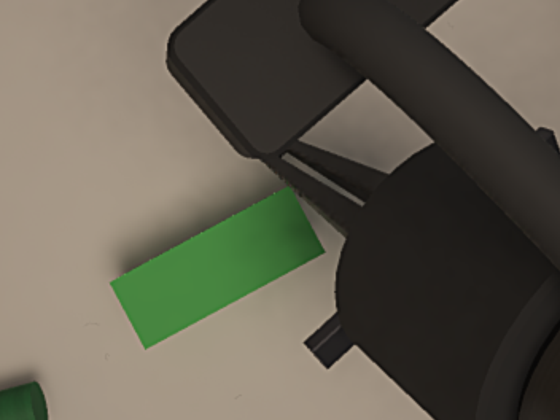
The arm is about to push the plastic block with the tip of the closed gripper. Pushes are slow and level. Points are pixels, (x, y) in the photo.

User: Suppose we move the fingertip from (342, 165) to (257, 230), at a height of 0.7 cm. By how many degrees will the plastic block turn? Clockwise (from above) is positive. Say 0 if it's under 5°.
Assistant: 0
